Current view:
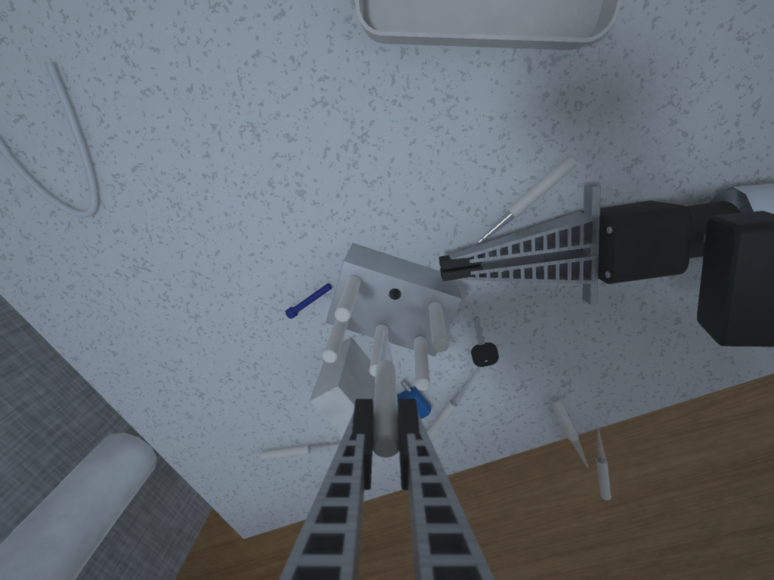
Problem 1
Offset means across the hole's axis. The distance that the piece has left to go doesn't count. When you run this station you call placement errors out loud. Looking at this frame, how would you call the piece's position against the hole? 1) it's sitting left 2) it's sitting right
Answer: 1

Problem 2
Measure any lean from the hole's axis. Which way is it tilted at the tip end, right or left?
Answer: left

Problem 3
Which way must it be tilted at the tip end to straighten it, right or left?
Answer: right

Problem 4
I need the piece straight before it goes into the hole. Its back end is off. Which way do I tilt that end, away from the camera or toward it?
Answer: Away from the camera.

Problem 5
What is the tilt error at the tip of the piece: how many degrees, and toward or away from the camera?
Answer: 6° away from the camera

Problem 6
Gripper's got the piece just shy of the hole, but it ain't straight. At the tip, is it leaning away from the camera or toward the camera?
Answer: Away
